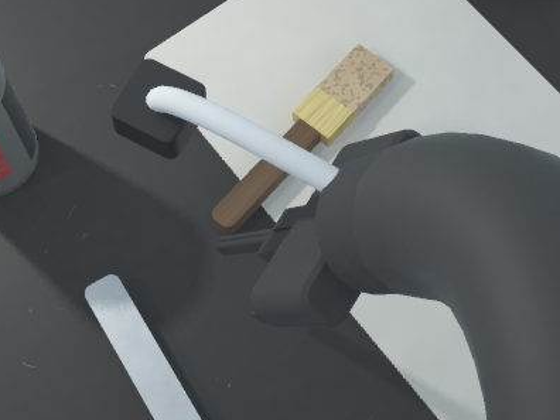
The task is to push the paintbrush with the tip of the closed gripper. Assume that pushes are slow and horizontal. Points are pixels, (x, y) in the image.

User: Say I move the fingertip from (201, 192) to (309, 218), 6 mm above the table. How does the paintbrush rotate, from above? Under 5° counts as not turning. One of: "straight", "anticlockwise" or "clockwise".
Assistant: anticlockwise
